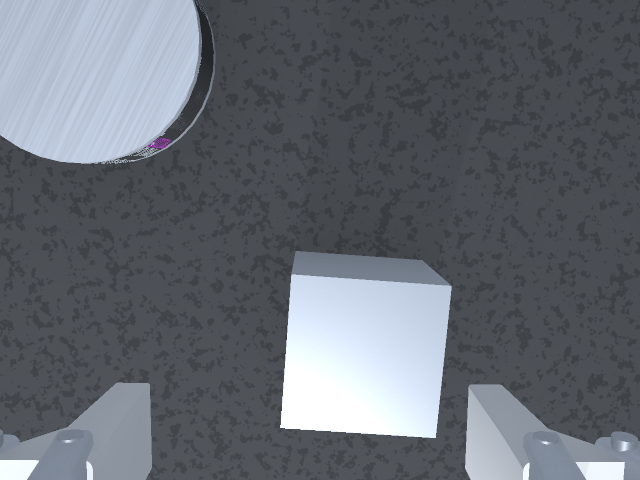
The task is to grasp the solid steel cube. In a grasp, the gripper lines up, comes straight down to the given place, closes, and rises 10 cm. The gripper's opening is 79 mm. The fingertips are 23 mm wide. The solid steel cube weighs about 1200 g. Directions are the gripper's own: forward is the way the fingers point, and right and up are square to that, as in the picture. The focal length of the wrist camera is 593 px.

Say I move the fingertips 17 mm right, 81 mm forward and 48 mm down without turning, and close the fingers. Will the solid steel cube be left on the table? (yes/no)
yes

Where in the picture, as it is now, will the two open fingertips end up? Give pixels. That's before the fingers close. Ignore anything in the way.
(251, 452) and (451, 453)

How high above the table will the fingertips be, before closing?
23 mm

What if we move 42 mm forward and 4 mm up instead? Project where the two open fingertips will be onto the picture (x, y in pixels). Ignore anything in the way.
(185, 357) and (433, 359)

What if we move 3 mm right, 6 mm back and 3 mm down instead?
(155, 449) and (483, 451)
